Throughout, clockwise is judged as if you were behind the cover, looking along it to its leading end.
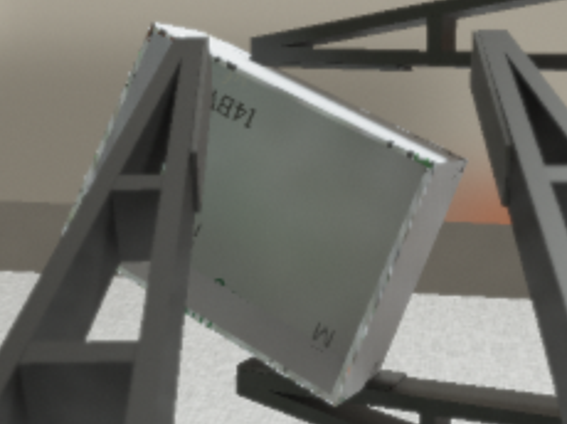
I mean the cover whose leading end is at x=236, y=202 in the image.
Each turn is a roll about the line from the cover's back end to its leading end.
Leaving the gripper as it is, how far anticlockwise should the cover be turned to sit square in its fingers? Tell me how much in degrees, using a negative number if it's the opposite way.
-22
